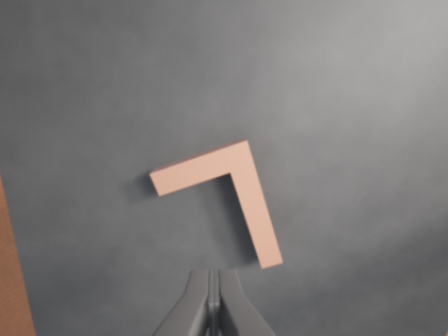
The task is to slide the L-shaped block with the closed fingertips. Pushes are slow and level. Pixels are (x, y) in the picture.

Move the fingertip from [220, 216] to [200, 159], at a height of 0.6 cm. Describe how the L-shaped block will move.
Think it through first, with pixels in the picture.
In the picture, it goes mostly up.
The center of mass is at [232, 194].
The push's line passes left of the center of mass.
Pushing up, left of the center of mass, turns it clockwise.
Answer: It slides, and turns clockwise by about 15° (seen from above).
